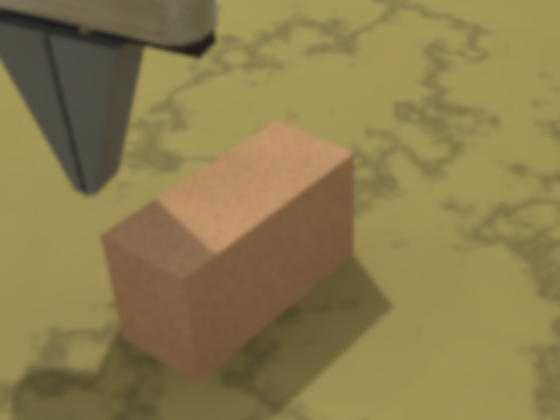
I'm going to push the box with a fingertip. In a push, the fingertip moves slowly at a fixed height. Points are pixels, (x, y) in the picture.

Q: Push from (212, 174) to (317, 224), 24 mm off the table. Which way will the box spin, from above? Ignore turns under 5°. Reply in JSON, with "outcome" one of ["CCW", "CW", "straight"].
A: {"outcome": "CW"}
